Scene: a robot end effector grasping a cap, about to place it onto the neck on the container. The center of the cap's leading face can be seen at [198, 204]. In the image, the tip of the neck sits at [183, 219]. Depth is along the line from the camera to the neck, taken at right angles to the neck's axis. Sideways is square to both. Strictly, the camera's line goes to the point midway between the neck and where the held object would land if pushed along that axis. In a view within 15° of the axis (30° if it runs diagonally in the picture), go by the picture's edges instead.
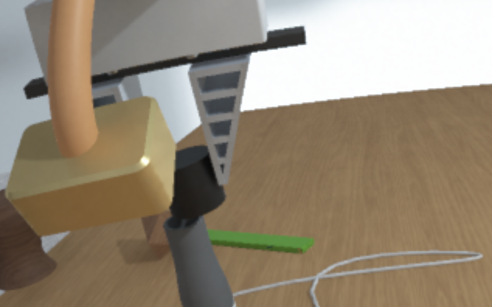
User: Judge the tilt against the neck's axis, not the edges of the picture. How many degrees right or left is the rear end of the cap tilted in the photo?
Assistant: 5° left.
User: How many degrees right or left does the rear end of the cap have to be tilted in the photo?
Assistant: 5° right.
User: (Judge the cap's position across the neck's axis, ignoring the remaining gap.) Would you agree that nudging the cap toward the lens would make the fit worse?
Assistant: Yes
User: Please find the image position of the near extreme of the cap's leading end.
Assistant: [202, 215]
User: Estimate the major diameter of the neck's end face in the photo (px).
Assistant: 40
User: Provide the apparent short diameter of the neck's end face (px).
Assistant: 17
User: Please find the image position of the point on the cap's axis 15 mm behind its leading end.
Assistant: [188, 176]
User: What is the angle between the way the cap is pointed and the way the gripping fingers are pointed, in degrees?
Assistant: 9
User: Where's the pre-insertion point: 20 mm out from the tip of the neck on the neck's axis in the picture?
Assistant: [173, 183]
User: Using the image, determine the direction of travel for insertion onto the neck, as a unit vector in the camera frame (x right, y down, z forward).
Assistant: [0.09, 0.88, 0.47]
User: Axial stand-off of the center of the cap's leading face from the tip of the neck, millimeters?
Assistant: 12.1 mm
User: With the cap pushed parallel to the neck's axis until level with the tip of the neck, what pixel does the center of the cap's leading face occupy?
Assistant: [204, 227]
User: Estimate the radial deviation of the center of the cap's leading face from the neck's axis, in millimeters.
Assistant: 17.7
